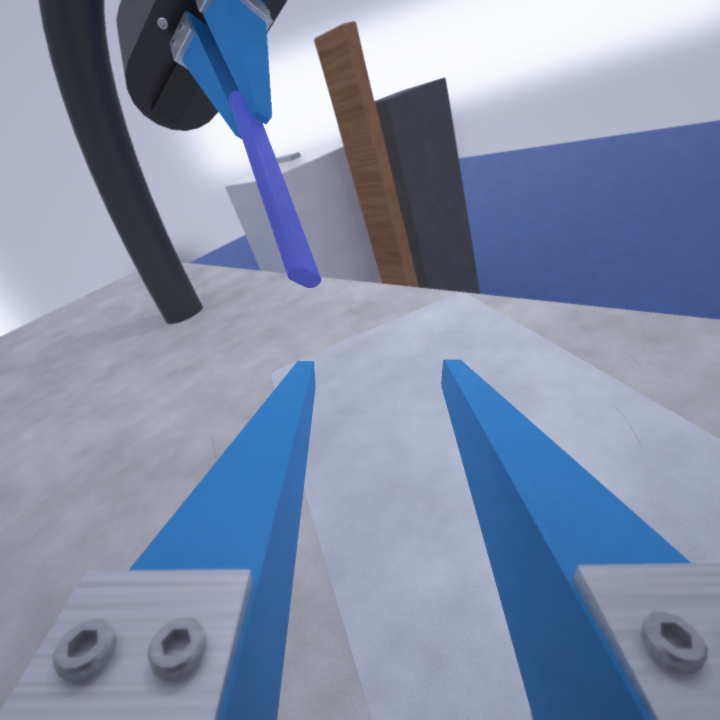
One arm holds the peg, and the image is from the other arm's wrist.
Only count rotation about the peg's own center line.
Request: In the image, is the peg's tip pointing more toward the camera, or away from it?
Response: toward

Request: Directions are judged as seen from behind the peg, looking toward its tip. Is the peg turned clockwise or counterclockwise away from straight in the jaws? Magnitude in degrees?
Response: counterclockwise, 8°
